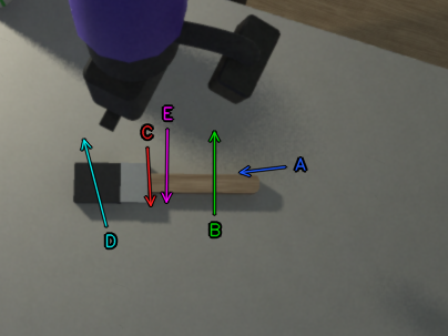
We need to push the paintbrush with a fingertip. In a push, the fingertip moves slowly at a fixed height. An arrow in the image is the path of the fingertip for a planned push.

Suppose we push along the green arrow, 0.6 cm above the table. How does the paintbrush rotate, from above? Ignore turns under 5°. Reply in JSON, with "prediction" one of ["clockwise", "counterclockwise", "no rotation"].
{"prediction": "counterclockwise"}
